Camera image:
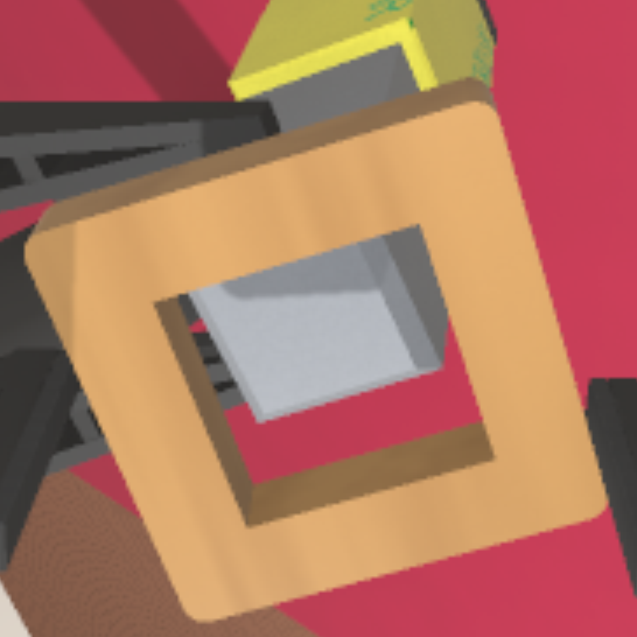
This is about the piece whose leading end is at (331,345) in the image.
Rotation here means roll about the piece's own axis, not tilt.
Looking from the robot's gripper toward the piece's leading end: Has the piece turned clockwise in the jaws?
No
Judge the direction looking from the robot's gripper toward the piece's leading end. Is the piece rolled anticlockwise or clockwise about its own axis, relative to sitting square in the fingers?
Anticlockwise
